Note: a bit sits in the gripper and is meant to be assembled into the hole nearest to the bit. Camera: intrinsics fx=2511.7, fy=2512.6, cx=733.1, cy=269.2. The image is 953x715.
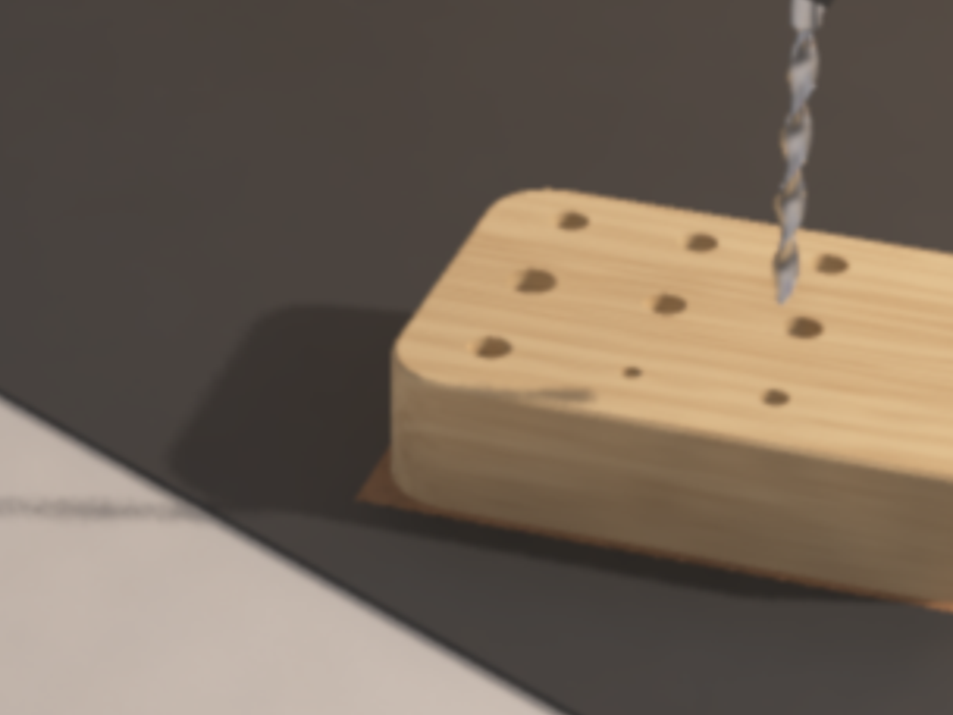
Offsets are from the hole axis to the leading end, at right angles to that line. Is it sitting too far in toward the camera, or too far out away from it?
Too far in toward the camera
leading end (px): (782, 298)
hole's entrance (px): (773, 397)
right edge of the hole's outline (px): (790, 399)
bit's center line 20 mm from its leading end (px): (795, 139)
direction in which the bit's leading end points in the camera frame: [-0.06, 0.86, 0.50]
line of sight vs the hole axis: 59°
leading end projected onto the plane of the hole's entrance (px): (772, 402)
